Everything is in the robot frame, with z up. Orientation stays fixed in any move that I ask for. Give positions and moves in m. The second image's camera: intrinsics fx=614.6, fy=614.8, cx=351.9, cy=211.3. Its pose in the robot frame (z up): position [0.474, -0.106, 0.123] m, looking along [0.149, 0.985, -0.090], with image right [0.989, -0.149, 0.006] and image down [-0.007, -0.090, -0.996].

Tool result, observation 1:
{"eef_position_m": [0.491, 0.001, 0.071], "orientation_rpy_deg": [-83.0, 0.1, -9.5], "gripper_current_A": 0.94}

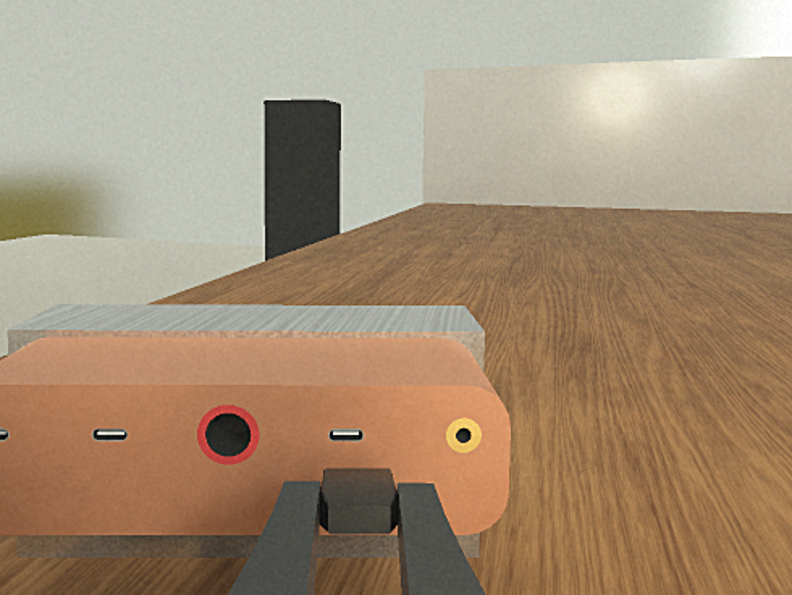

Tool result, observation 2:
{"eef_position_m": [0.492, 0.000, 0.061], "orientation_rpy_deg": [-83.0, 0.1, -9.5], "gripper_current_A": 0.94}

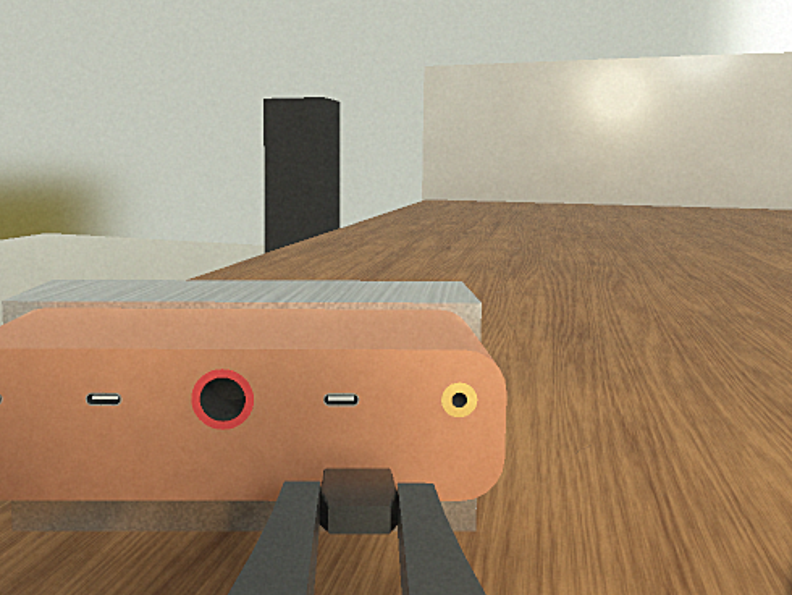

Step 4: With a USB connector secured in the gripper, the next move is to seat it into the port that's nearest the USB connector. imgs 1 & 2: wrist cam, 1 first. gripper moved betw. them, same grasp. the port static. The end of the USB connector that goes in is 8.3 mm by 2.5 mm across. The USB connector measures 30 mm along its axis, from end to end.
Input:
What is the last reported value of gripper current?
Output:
0.94 A
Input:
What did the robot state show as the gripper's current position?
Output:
[0.492, 0.000, 0.061]
